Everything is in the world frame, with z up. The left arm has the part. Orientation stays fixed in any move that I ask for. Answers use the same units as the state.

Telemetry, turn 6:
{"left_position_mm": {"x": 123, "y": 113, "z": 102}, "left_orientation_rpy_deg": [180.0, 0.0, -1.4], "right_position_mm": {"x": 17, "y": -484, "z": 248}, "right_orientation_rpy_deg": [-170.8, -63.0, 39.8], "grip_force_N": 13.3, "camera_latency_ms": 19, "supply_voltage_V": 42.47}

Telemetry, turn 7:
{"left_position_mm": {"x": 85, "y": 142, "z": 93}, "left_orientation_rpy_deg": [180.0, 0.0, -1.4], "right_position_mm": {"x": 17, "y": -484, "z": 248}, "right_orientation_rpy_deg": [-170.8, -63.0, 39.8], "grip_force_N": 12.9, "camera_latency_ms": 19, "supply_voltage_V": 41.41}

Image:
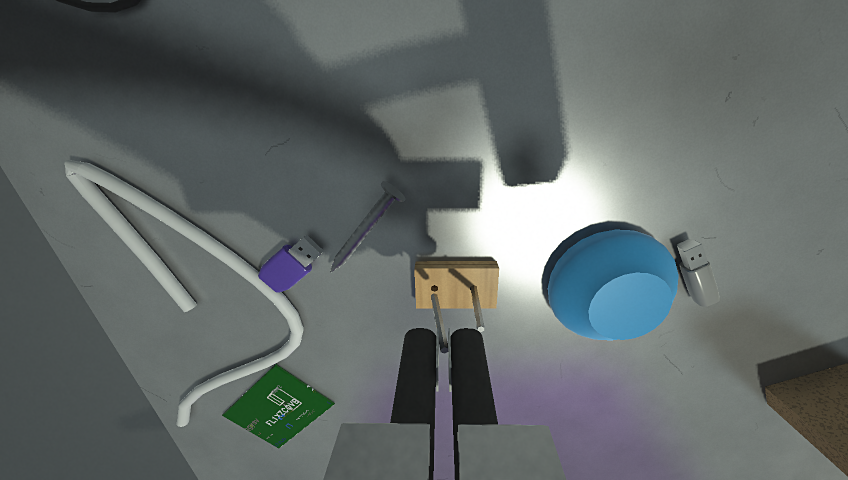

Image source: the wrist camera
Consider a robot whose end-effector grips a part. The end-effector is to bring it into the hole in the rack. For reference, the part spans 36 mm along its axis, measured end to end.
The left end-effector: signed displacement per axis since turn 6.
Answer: {"x": -38, "y": 29, "z": -9}
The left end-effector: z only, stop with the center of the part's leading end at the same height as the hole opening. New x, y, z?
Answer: {"x": 85, "y": 142, "z": 82}
